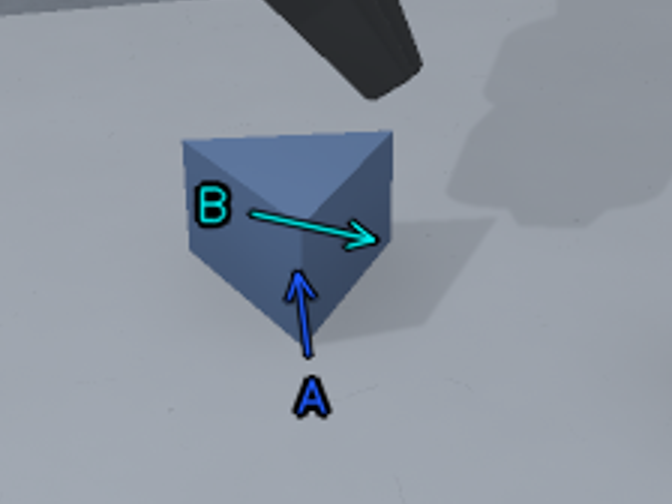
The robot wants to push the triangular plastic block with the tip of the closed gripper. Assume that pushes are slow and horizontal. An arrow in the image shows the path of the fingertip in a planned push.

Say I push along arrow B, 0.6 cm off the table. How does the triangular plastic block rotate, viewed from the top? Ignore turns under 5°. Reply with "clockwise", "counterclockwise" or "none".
clockwise

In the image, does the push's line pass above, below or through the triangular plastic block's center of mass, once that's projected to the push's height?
Above it

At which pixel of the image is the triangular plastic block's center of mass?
(293, 221)

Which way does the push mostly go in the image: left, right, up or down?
right
